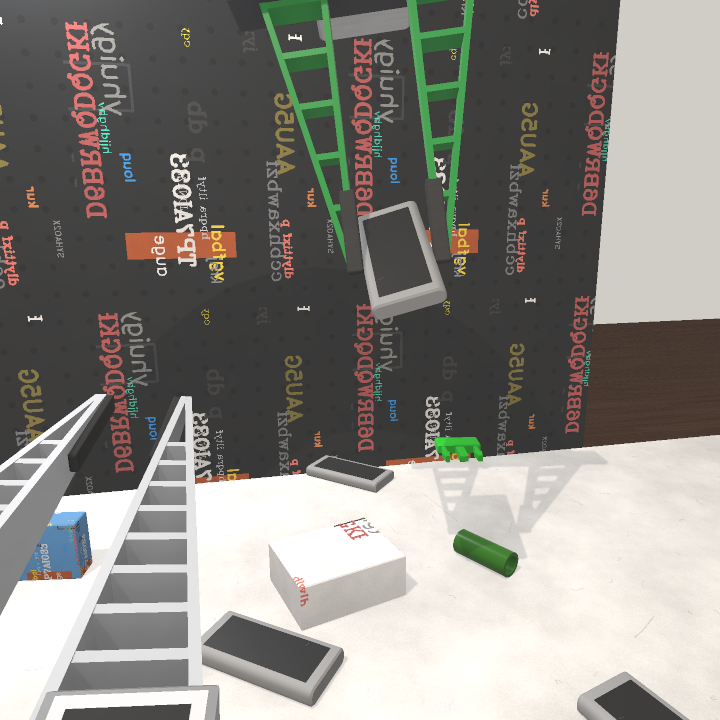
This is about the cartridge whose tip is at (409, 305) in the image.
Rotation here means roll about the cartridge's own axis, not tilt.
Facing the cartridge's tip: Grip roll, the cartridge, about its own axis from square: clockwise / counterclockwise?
Counterclockwise
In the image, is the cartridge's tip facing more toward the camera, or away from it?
Toward
